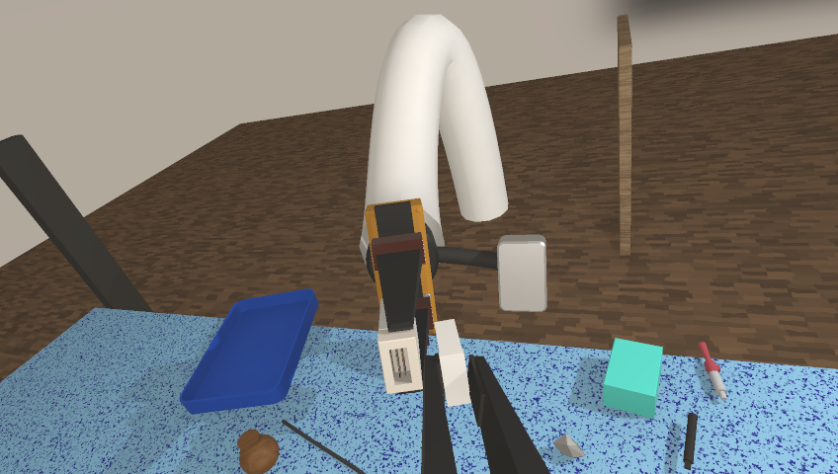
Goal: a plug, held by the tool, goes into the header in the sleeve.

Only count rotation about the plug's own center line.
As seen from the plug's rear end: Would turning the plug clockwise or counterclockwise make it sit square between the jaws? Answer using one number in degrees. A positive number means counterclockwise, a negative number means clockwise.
-12
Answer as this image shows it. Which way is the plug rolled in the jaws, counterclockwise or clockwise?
counterclockwise
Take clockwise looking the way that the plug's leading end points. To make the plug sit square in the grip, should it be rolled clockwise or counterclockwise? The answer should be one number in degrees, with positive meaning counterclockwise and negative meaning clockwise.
-12
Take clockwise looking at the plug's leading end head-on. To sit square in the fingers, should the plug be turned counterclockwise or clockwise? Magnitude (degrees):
counterclockwise, 12°
